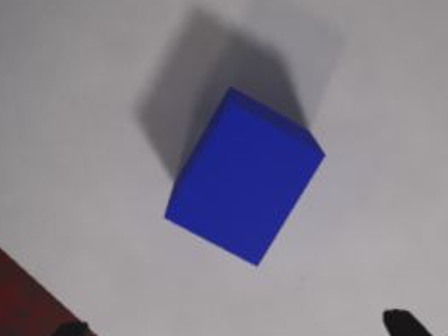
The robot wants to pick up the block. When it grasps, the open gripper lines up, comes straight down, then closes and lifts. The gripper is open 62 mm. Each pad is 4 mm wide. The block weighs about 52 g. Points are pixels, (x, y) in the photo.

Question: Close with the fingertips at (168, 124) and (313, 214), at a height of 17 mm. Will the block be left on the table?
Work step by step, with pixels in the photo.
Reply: Way in: clear.
The fingers overlap it by 19 mm from their tips.
Width at the pads: 35 mm
Once gripped, the pads press on it head-on.
Weight: about 52 g
Center of mass: (242, 170), 1 mm horizontally from the middle of where it's gripped
The pads can hold that.
Answer: No.
